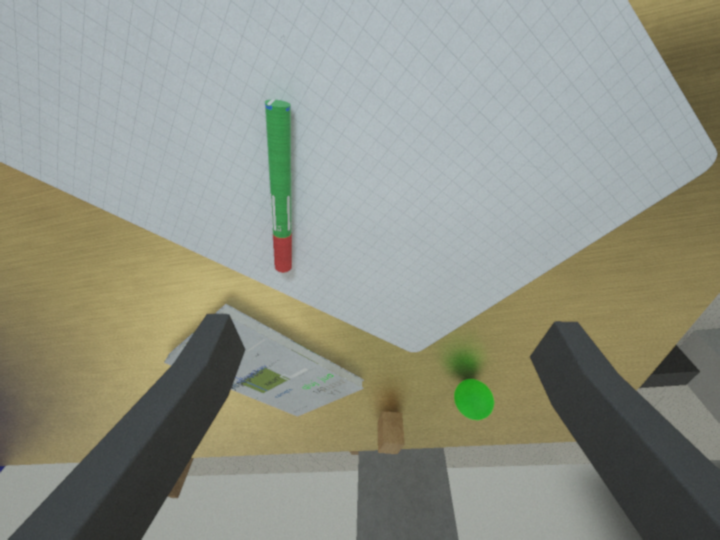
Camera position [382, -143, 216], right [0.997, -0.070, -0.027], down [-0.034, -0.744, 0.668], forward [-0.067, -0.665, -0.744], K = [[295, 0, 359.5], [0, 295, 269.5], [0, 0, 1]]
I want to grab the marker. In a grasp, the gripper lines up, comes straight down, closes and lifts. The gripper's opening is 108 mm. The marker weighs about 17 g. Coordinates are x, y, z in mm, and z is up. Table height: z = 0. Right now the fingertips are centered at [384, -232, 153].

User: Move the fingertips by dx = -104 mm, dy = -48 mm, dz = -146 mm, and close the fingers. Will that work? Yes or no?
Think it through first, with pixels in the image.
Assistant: Open fingertips: [197, 228] and [322, 231]
Their height above the table: 7 mm
Way in: clear.
The fingers overlap it by 9 mm from their tips.
Width at the pads: 22 mm
Once gripped, the pads press on it head-on.
Weight: about 17 g
Center of mass: [281, 201], 28 mm horizontally from the middle of where it's gripped
The pads can hold that.
Answer: Yes

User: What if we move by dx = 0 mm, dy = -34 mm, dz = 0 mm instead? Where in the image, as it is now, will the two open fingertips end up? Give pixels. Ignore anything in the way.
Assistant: [265, 380] and [513, 386]

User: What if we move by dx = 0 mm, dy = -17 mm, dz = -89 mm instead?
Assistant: [295, 231] and [469, 234]
